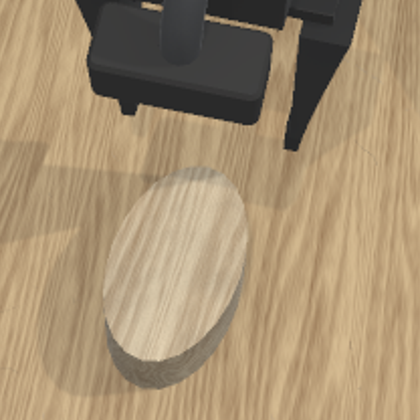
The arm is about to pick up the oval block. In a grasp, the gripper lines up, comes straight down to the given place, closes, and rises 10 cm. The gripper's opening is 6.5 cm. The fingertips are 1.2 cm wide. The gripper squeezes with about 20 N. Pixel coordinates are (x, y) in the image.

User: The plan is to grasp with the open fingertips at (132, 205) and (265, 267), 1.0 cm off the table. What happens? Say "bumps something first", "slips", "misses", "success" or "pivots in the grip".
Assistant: success
